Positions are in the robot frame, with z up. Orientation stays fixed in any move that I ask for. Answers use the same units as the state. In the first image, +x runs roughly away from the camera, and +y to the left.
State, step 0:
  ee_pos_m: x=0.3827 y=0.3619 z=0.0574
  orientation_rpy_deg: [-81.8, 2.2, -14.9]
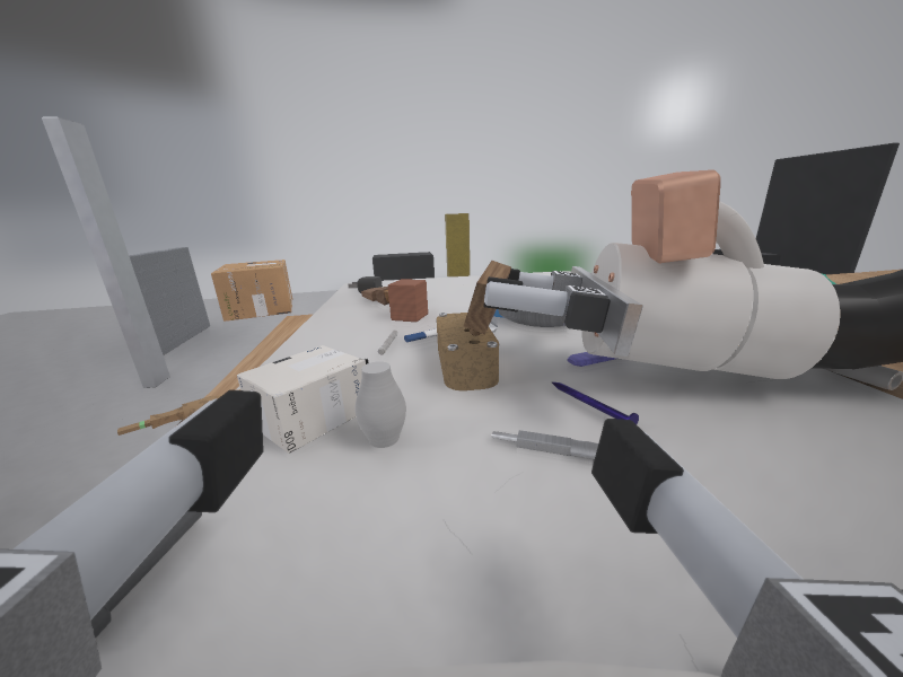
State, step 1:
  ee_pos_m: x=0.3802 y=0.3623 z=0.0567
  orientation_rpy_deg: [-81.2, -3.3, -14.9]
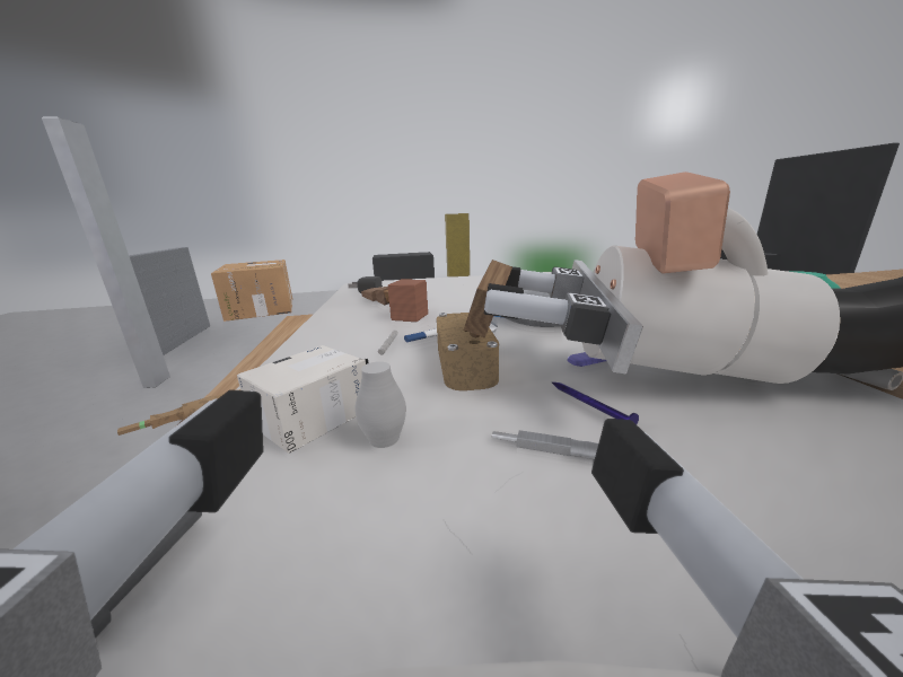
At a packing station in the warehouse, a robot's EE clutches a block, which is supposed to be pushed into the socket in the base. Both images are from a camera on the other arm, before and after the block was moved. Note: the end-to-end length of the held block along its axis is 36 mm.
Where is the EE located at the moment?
x=0.3802 y=0.3623 z=0.0567

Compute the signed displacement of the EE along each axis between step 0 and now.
x=-0.0025 y=0.0004 z=-0.0007
